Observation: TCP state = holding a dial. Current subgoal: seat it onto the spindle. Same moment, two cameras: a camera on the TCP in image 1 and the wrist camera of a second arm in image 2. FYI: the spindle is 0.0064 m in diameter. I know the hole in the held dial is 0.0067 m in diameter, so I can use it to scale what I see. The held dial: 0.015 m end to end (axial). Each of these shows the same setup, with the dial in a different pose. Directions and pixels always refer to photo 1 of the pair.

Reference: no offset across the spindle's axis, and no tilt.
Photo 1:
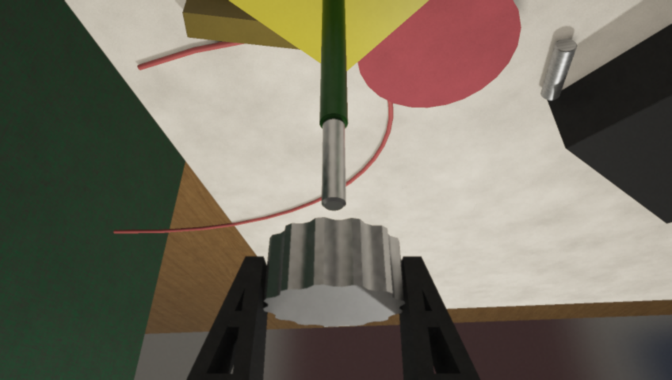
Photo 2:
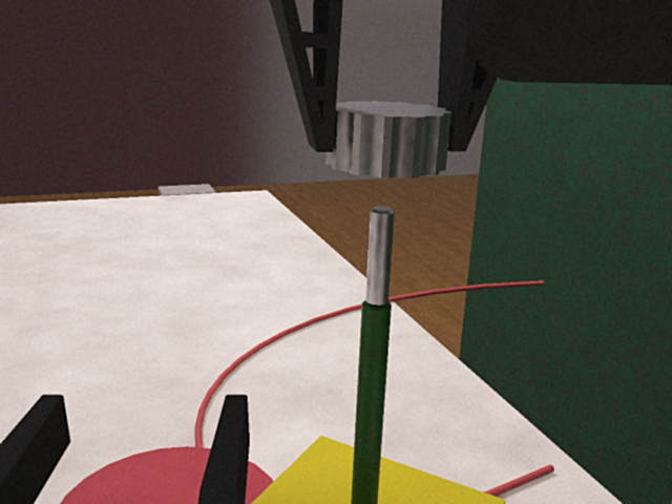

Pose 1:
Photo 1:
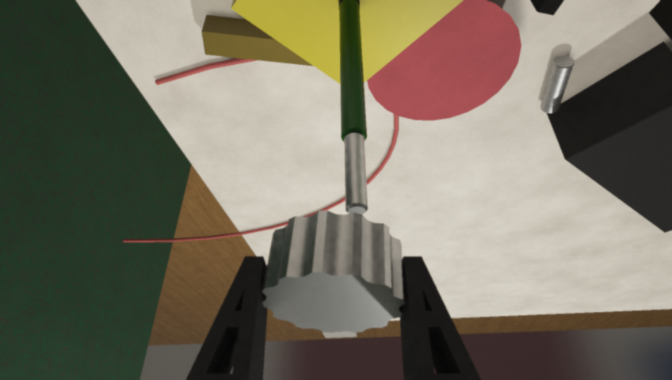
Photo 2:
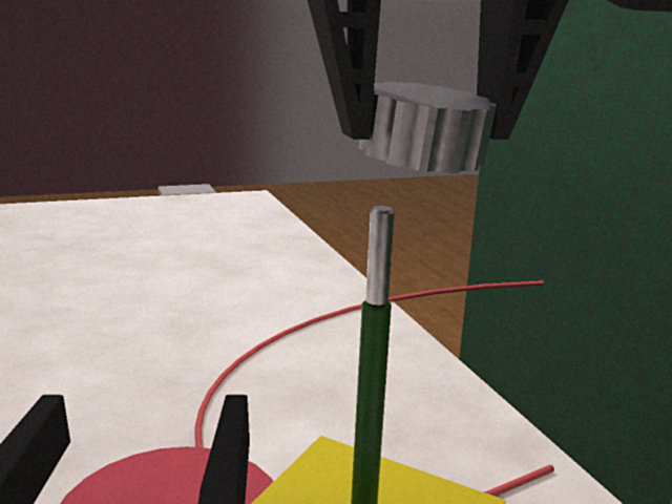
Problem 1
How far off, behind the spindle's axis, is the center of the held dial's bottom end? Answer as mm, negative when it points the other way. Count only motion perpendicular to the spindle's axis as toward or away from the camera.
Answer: -9.7
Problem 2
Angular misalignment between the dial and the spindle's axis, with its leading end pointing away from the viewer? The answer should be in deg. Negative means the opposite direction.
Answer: 6
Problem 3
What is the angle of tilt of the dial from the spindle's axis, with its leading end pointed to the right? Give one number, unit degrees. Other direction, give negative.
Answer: 3
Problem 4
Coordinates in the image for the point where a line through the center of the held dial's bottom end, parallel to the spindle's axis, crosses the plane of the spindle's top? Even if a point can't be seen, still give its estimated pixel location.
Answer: (335, 192)
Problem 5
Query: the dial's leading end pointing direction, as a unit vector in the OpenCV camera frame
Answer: [0.06, -0.78, 0.62]
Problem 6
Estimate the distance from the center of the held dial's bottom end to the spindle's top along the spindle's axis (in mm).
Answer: 16.5

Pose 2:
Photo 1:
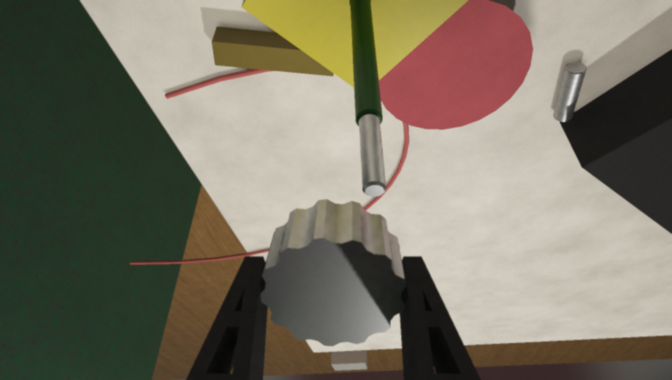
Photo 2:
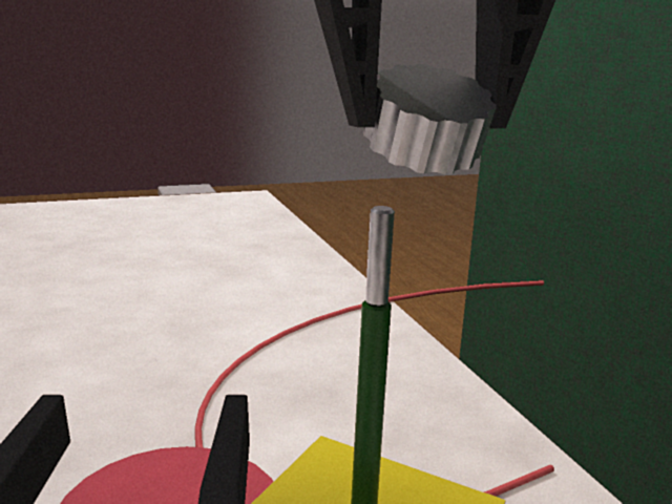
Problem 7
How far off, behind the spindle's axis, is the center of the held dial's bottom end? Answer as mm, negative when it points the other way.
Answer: 1.9
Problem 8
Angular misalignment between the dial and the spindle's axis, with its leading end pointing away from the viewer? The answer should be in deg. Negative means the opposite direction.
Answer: 22
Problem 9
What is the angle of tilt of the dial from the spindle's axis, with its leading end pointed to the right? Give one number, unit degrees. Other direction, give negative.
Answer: 1
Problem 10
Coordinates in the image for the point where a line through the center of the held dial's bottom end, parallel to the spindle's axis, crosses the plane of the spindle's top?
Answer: (334, 196)
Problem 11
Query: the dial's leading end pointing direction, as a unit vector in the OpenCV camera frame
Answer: [0.03, -0.51, 0.86]
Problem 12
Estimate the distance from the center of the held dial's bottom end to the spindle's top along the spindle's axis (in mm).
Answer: 17.4

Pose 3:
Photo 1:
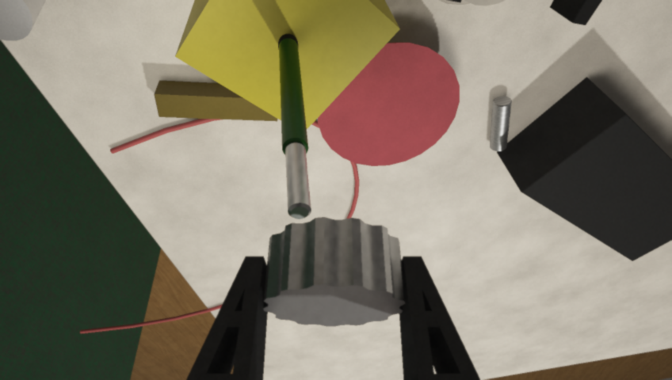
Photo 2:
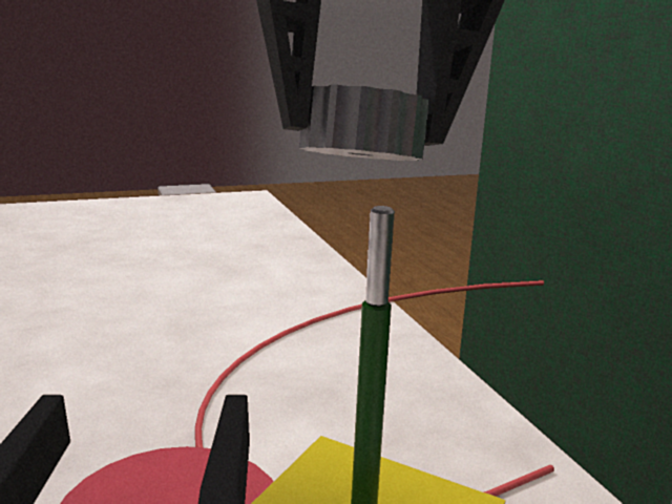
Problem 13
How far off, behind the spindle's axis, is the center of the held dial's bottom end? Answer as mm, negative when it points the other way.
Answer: -2.9
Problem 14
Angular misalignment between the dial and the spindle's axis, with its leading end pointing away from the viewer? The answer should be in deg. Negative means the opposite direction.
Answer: -13
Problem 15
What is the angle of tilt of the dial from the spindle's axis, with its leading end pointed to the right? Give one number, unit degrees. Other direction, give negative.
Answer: 6
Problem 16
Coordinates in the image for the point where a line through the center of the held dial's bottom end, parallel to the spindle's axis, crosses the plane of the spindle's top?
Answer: (327, 202)
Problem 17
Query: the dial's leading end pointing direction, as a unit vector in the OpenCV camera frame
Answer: [0.00, -0.85, 0.52]
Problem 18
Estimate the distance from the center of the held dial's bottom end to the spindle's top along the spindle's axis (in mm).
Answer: 15.1

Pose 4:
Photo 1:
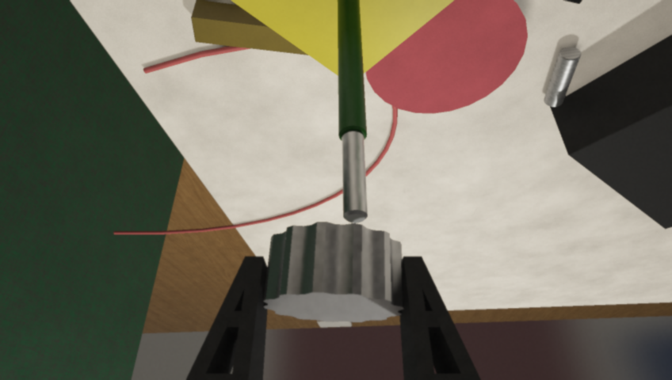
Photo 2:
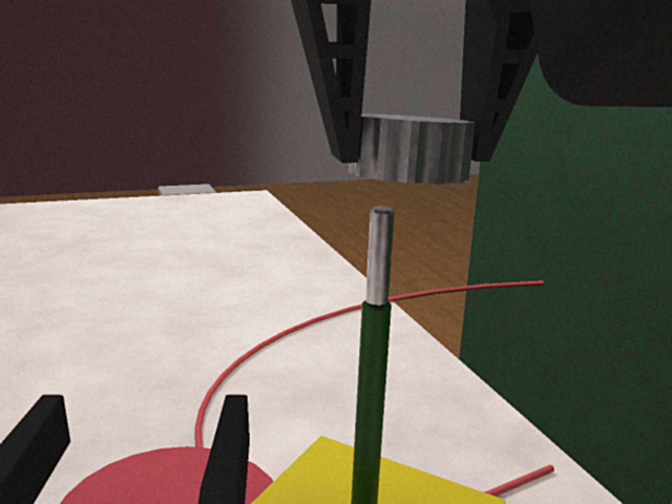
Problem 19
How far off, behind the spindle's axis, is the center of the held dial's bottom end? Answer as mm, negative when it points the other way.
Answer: -3.4
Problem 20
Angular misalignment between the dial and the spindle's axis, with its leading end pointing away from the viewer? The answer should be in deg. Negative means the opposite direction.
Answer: -5
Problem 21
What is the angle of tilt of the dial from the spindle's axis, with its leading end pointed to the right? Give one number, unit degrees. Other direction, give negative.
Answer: 3
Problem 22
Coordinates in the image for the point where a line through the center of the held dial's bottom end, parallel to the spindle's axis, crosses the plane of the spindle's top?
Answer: (335, 212)
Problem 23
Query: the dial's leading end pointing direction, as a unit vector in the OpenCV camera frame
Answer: [0.04, -0.89, 0.45]
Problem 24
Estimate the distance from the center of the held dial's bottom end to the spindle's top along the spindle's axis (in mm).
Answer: 9.6

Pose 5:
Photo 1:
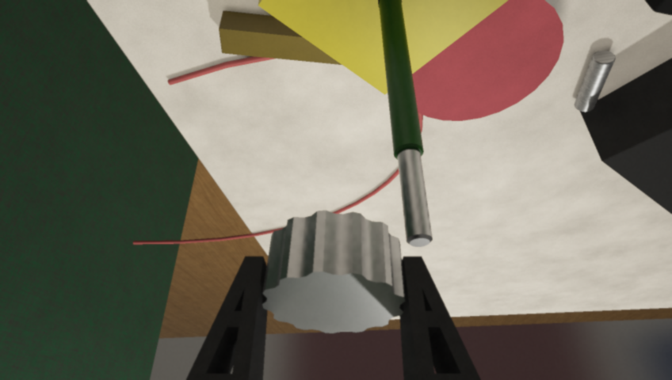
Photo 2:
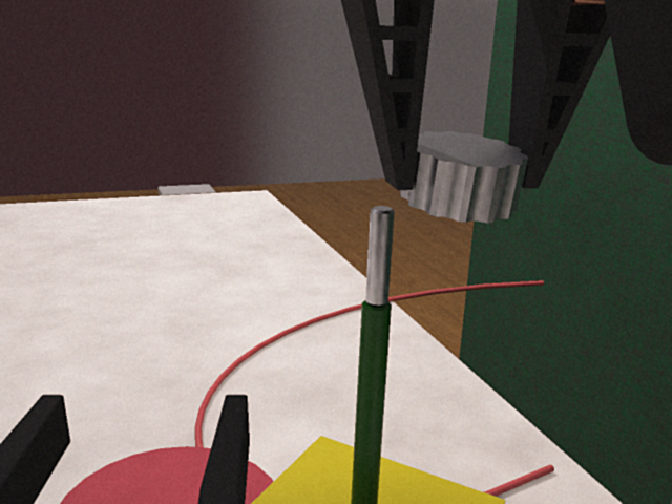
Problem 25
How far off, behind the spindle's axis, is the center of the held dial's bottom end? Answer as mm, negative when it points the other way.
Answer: -3.2
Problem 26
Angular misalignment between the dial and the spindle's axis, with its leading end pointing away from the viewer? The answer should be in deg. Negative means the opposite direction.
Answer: 7
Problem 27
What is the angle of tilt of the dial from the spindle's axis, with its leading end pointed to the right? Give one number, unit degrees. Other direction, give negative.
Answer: 1
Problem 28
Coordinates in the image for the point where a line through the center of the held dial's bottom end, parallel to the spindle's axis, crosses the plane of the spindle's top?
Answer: (334, 241)
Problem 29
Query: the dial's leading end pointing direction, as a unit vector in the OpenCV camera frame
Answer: [0.03, -0.78, 0.63]
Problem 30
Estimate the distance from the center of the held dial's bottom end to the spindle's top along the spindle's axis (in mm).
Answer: 2.1
